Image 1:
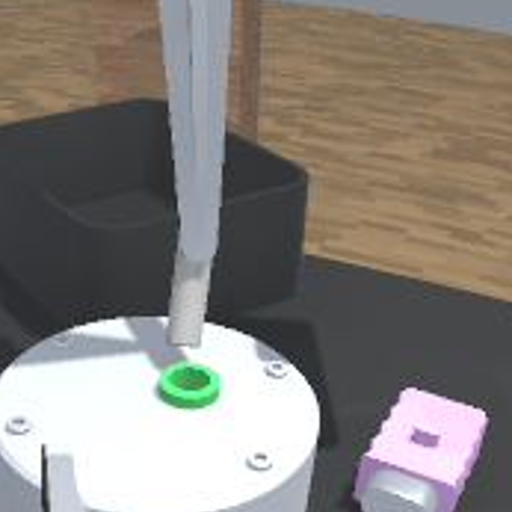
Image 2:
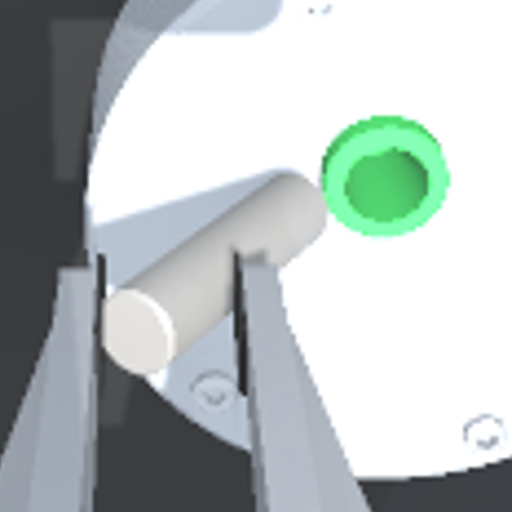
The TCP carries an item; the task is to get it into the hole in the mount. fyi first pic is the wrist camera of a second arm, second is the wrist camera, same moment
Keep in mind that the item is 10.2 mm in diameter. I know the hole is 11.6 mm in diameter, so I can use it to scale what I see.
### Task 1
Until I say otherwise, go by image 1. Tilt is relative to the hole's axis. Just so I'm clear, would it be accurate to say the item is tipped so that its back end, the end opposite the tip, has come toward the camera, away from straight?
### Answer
No
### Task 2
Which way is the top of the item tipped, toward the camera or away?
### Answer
away
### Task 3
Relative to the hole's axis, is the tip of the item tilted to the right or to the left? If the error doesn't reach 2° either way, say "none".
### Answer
left
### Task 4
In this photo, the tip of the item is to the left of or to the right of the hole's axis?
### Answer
left
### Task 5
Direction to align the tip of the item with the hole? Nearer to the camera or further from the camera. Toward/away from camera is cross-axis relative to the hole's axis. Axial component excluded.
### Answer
nearer
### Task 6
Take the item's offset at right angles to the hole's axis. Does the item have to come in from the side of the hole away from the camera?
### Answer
Yes
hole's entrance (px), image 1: (189, 378)
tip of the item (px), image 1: (182, 345)
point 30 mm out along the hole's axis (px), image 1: (194, 282)
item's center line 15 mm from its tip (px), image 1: (189, 293)
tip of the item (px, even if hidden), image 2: (295, 207)
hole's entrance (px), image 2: (387, 185)
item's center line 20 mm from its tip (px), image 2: (226, 261)
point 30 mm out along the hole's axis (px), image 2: (427, 314)
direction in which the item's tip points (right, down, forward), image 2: [0.52, -0.26, 0.81]
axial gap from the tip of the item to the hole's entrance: 2.7 mm
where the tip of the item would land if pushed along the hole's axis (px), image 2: (293, 197)
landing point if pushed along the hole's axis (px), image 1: (182, 353)
